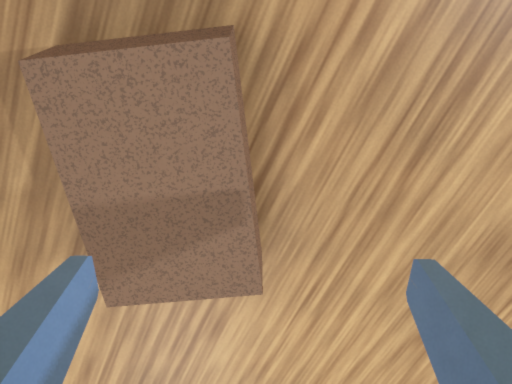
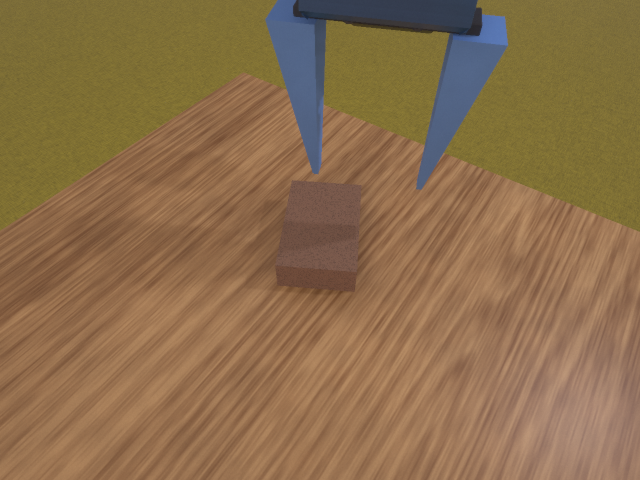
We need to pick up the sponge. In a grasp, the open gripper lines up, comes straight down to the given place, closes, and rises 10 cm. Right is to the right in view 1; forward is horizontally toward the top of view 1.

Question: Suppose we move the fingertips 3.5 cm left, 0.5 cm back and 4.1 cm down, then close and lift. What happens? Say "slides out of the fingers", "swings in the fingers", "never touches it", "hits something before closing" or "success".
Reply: never touches it
